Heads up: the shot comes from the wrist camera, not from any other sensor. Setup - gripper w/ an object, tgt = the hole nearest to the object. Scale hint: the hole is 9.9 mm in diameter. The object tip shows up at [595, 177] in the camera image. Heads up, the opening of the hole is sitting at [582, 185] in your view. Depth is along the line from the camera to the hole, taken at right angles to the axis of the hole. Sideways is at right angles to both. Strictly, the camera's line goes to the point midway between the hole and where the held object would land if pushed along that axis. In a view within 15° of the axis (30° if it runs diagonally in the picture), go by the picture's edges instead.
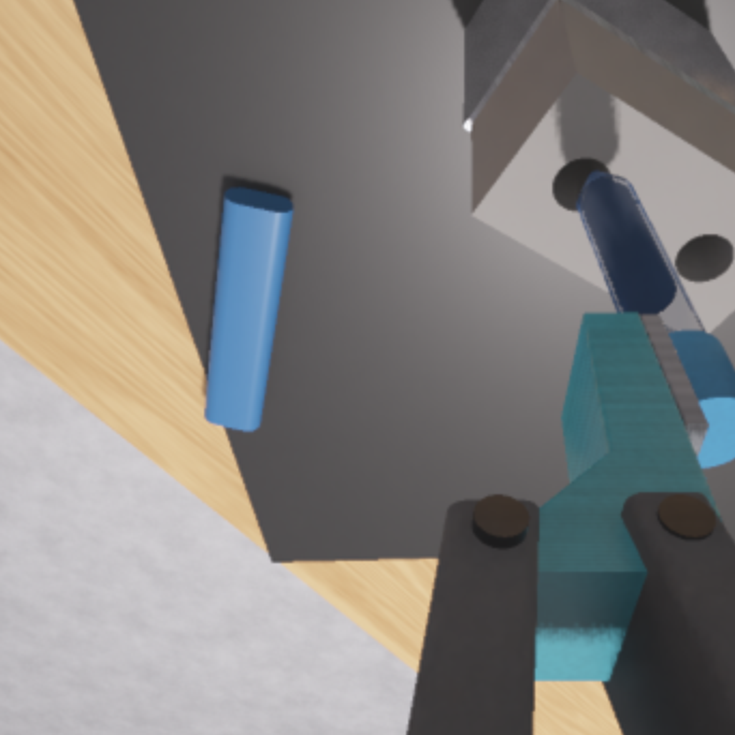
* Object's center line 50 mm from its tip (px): [680, 368]
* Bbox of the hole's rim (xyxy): [551, 158, 612, 211]
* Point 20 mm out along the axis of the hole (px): [594, 247]
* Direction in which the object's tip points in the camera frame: [0.00, -0.66, 0.75]
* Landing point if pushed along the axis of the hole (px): [594, 172]
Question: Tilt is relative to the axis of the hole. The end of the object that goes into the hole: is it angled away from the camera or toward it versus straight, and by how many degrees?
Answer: Toward the camera, 2°
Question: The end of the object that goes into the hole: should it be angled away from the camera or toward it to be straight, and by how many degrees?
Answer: Away from the camera, 2°
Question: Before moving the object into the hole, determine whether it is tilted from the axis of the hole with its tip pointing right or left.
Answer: Left
